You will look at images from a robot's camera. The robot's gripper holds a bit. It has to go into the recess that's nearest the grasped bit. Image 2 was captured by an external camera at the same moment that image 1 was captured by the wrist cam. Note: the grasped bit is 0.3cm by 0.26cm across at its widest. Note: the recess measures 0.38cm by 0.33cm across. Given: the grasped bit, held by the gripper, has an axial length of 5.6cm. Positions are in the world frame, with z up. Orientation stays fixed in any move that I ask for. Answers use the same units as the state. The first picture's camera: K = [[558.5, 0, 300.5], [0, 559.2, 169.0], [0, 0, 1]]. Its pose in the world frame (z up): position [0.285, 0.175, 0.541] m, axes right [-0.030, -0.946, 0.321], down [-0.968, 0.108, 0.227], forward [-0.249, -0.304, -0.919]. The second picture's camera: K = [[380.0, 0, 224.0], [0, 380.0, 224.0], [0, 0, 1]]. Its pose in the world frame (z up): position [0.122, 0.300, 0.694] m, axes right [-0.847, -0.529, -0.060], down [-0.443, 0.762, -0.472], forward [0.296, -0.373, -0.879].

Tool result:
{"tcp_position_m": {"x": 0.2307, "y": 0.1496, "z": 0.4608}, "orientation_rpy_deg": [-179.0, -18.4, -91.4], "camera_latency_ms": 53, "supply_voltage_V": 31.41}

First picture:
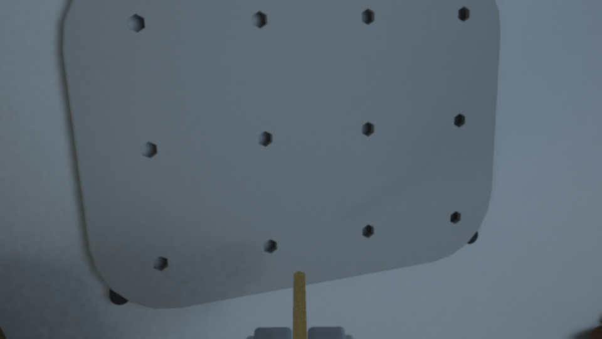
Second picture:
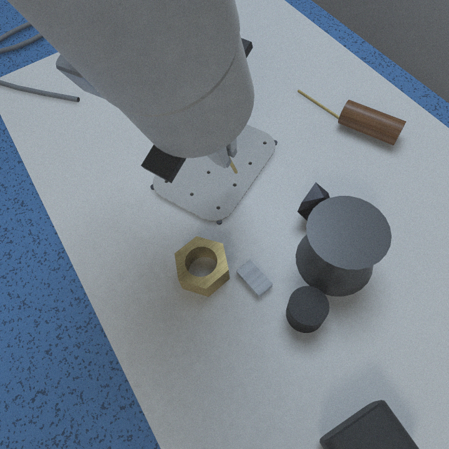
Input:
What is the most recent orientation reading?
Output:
[-179.0, -18.4, -91.4]
